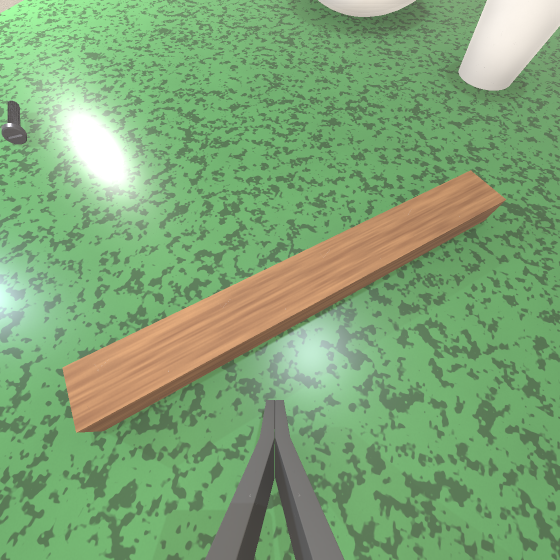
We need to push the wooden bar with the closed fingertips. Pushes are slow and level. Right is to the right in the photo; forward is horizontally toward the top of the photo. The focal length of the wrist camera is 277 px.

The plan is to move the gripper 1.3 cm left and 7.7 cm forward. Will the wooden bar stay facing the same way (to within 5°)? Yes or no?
No
